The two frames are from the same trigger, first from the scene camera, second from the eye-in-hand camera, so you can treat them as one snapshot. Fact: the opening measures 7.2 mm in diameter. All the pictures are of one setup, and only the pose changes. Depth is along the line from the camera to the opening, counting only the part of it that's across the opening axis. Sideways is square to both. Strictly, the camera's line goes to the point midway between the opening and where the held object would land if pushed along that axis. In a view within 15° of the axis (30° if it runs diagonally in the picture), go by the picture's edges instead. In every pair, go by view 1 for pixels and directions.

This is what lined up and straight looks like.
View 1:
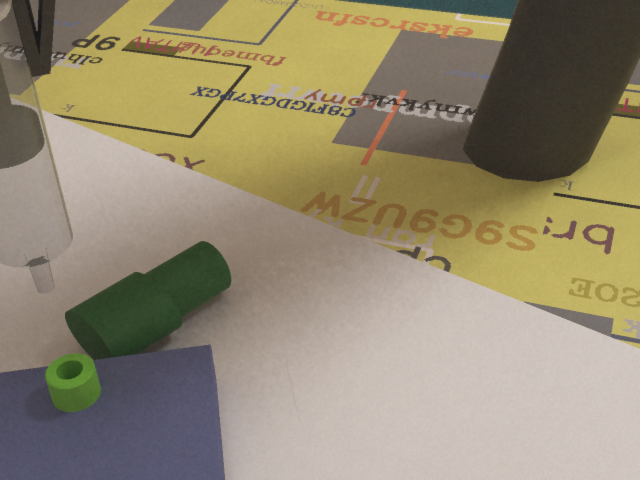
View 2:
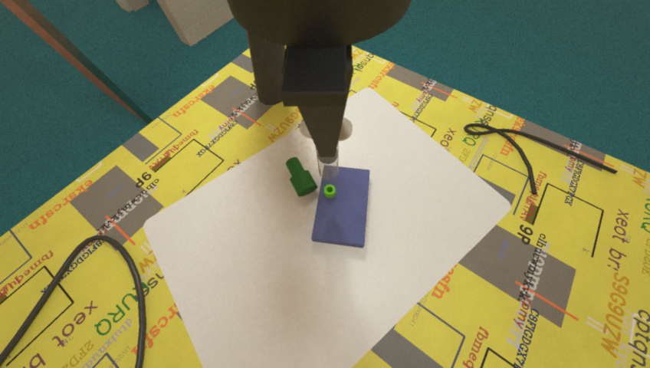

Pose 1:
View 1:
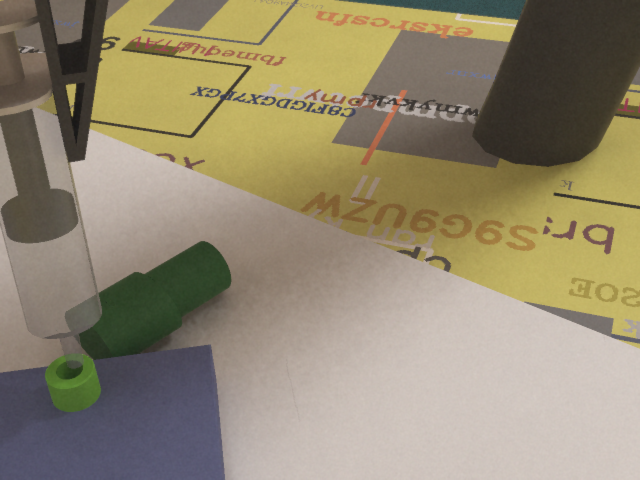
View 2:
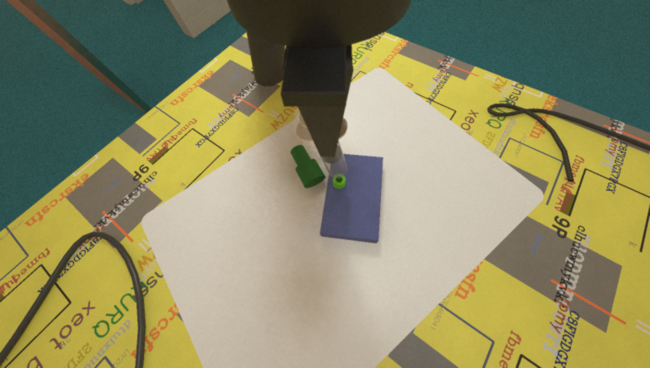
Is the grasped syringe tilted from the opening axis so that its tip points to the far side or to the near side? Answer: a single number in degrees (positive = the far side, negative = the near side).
-9.2

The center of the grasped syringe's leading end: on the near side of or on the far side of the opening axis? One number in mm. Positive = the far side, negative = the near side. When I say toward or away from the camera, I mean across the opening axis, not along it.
-1.8

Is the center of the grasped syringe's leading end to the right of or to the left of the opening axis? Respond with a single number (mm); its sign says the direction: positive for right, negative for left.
1.9

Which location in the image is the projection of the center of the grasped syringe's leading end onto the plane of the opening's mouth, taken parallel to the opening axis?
x=77, y=372

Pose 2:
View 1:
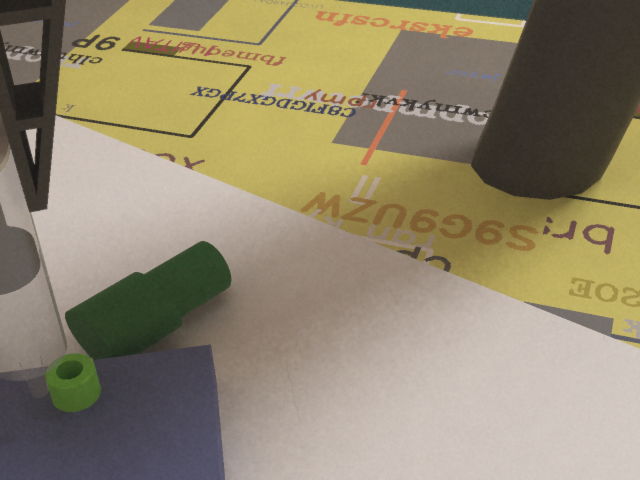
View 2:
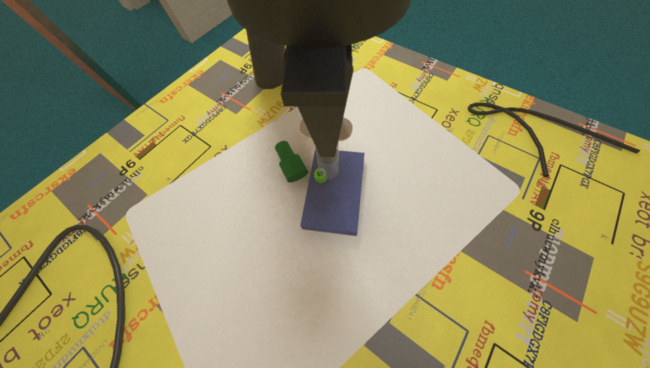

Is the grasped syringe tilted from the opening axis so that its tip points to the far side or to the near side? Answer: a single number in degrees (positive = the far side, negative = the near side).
1.6

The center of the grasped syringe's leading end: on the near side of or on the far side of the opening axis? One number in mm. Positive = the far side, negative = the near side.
-8.6

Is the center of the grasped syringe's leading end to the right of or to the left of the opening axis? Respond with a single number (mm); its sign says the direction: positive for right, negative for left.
-8.7

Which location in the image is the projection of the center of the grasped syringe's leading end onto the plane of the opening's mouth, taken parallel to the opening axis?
x=43, y=401

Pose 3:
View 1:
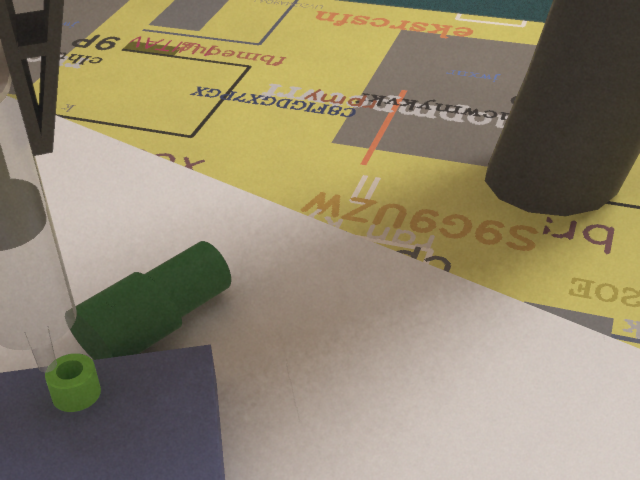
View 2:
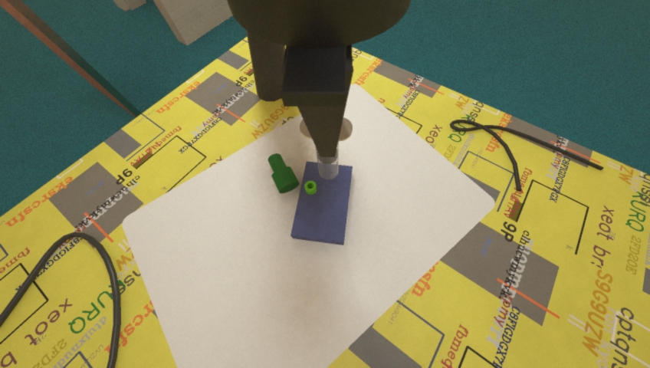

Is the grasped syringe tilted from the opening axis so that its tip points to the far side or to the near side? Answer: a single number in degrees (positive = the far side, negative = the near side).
0.0

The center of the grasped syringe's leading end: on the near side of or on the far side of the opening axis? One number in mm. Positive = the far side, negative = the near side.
-21.5

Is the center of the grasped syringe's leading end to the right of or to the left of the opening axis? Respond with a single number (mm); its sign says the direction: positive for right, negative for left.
-4.8

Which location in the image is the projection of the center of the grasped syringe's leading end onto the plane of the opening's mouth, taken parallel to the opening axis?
x=68, y=431
